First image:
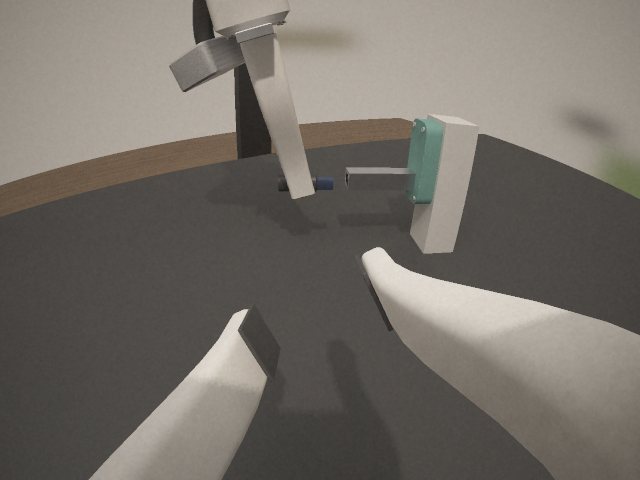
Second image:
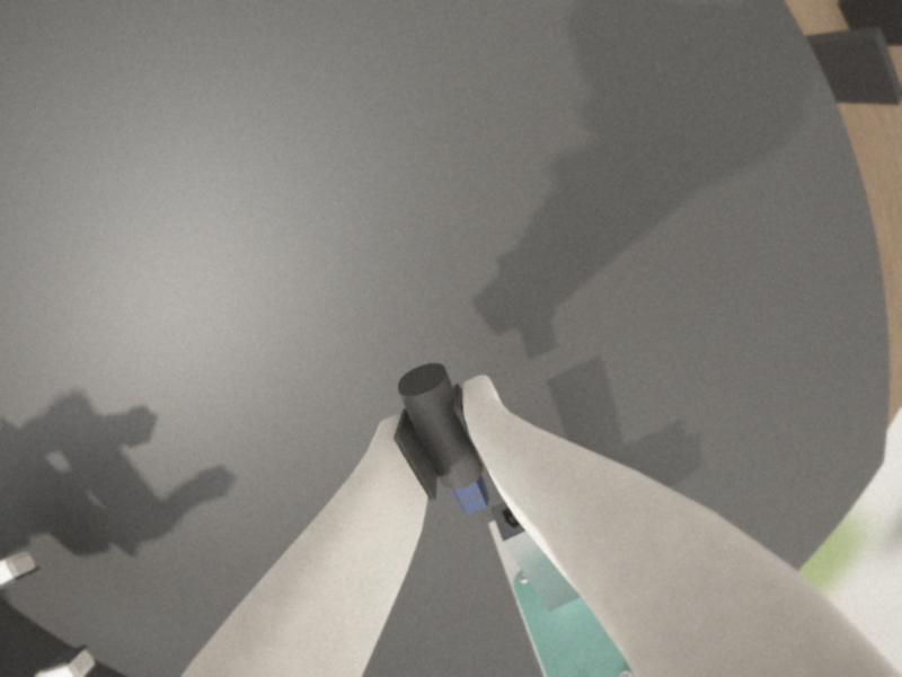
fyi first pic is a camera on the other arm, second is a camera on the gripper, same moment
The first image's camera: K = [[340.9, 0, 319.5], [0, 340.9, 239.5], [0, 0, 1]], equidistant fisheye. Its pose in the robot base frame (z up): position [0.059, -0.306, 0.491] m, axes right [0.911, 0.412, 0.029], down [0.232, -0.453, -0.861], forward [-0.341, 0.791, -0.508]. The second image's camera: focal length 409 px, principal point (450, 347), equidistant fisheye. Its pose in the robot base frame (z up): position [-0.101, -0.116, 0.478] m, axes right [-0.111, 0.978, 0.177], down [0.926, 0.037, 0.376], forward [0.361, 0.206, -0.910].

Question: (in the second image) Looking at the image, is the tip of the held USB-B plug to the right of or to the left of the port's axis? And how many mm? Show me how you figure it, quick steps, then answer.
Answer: Tip at (474, 501), port at (519, 513)
Gap along the axis ≈ 12.1 mm
Pushed straight in, it lands at (490, 526)
Its miss has a component of 30.8 px to the left
Scale that way ≈ 3.53 px/mm
Offset = 30.8 / 3.53 = 8.7 mm
=> 8.7 mm left
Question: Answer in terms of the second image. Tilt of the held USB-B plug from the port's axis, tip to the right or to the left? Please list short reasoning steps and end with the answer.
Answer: Tip at (474, 501)
30 mm back along its center line: (437, 415)
If it were straight, that would be at (424, 421)
The difference has a component of 13.9 px to the right
At about 4.43 px/mm, that's 13.9 / 4.43 = 3.1 mm
Its tail end leans asin(3.1 / 30) = 6° that way, so its tip points to the left
=> Left
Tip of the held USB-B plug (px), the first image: (333, 183)
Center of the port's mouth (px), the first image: (347, 178)
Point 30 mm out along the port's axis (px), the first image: (307, 179)
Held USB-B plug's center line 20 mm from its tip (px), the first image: (305, 182)
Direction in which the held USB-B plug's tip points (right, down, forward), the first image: [1.00, 0.01, 0.02]
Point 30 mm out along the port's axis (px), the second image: (480, 442)
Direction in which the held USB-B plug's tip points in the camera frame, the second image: [0.32, 0.86, 0.41]
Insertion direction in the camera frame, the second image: [0.41, 0.81, 0.42]
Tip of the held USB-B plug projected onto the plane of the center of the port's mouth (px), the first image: (349, 183)
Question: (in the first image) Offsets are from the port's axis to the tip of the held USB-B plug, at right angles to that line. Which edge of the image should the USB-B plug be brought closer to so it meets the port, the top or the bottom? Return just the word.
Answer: top
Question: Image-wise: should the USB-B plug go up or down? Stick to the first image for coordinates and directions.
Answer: Up
